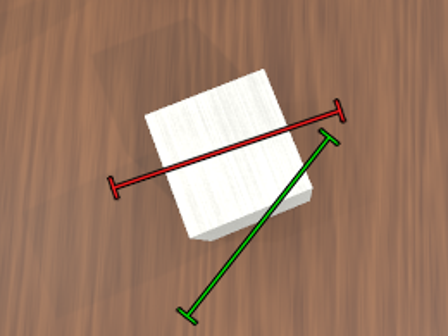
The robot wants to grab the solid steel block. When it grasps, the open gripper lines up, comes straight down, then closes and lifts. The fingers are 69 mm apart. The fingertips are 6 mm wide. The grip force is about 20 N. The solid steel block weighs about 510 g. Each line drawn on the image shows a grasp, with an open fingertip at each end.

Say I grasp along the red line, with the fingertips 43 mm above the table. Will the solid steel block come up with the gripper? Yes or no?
Yes
